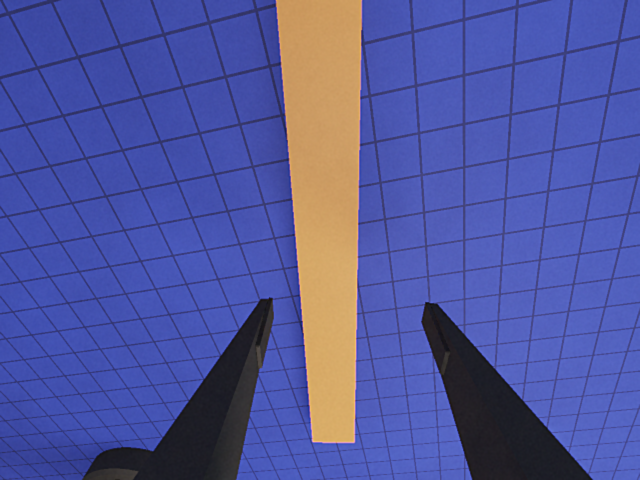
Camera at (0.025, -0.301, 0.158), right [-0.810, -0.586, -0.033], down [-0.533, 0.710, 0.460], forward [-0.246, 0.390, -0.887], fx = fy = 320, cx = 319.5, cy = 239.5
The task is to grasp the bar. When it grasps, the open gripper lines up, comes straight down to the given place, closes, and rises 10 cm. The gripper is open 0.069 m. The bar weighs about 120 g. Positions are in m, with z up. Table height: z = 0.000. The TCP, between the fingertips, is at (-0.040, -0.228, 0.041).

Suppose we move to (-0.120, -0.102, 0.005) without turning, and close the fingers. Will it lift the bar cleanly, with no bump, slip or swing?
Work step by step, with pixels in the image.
Open fingertips: (282, 428) and (371, 432)
Their height above the table: 0.005 m
Way in: clear.
The fingers overlap it by 0.010 m from their tips.
Width at the pads: 0.030 m
Once gripped, the pads press on it head-on.
Weight: about 120 g
Center of mass: (328, 285), 0.136 m horizontally from the middle of where it's gripped
The pads can hold that.
Answer: Yes.
